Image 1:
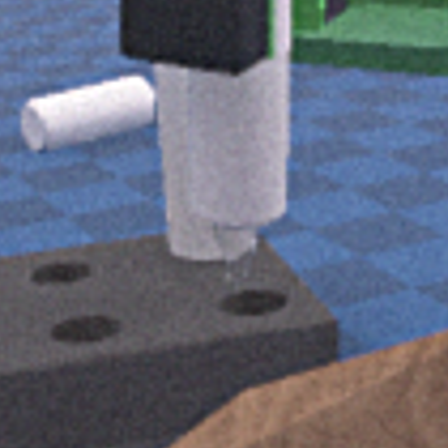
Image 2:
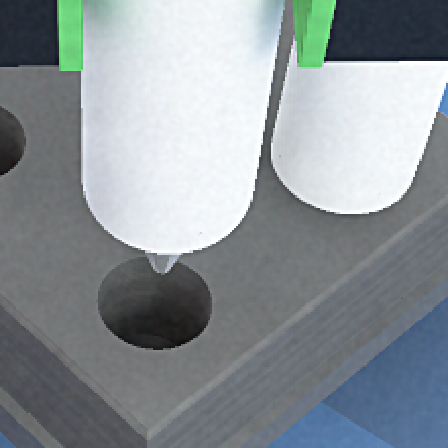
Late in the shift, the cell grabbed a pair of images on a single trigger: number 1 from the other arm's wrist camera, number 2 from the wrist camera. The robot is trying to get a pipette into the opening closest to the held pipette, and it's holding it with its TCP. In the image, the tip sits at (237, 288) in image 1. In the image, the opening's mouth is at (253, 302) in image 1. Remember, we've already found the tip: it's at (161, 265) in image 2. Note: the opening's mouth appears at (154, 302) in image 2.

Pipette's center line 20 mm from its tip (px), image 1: (237, 185)
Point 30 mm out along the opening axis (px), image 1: (241, 139)
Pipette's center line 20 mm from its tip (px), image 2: (169, 157)
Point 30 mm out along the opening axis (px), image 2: (181, 108)
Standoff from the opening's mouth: 0.002 m
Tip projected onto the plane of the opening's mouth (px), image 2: (160, 276)
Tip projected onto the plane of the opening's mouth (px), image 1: (237, 298)
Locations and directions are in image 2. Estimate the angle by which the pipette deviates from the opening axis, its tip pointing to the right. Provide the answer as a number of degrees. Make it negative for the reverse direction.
2
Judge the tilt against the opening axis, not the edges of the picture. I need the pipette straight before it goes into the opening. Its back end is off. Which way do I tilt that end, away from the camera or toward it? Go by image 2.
Away from the camera.
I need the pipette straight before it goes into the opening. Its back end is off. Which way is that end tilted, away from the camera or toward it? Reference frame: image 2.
Toward the camera.
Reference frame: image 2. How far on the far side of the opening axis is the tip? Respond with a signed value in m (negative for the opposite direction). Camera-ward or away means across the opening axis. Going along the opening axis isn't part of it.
0.003
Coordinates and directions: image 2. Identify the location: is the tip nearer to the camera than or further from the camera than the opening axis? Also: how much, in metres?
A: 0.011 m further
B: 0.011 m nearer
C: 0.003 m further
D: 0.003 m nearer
C
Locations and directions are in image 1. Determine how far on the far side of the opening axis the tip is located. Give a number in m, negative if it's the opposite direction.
0.002
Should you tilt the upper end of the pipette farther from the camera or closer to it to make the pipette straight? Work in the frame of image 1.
farther
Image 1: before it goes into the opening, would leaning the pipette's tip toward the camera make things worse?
no
